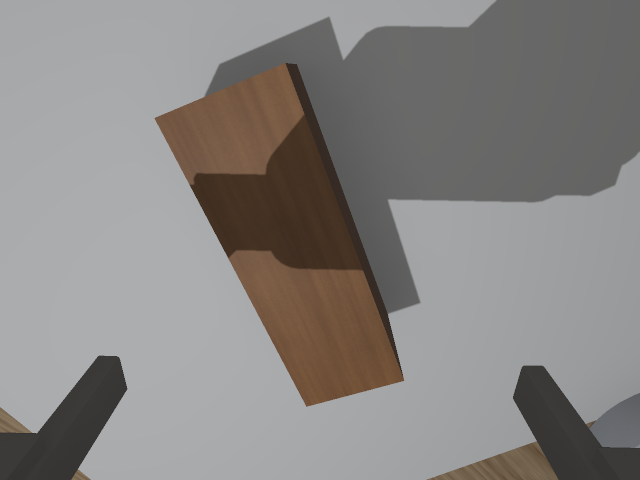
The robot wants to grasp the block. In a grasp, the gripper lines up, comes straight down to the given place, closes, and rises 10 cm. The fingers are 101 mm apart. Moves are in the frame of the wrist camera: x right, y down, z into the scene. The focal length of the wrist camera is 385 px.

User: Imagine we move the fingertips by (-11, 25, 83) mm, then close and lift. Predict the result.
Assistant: It slips out as the fingers close.
